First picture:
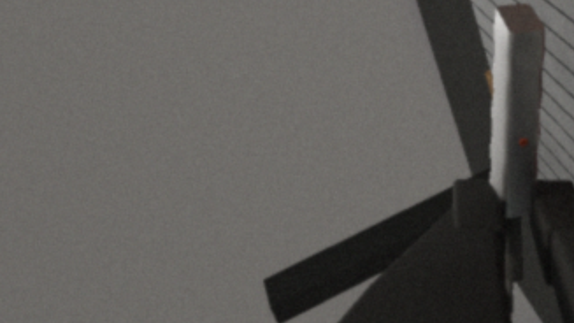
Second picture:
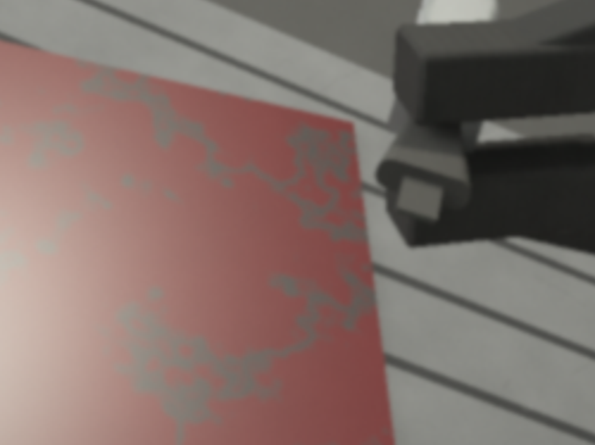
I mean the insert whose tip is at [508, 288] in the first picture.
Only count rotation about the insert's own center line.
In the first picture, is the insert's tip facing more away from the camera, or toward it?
away
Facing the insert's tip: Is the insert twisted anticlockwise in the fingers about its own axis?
no
